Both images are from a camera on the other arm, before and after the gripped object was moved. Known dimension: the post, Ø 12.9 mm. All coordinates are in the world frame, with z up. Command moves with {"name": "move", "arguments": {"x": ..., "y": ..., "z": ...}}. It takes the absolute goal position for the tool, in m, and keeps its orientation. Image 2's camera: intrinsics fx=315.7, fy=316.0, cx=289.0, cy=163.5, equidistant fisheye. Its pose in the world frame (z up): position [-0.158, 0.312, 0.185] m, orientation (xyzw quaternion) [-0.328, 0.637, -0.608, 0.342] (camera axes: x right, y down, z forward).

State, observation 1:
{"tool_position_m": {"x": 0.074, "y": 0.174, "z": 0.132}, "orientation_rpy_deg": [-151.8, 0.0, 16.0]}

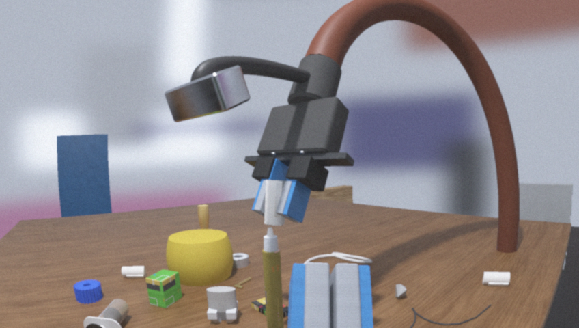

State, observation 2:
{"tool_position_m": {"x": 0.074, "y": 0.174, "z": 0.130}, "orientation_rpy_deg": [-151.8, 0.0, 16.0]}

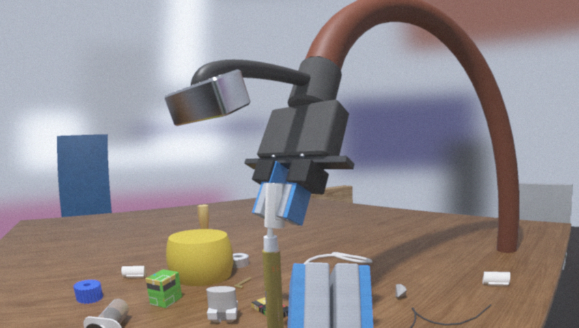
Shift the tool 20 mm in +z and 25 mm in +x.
{"name": "move", "arguments": {"x": 0.099, "y": 0.174, "z": 0.150}}
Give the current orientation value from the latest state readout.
[-151.8, 0.0, 16.0]
